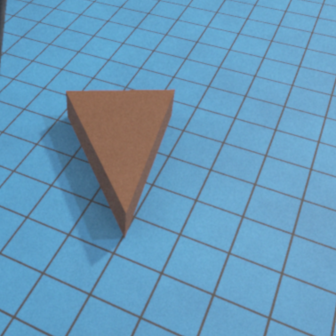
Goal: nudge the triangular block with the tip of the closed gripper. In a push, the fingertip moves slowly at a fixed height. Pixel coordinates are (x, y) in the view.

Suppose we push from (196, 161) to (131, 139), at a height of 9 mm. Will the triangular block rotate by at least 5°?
No
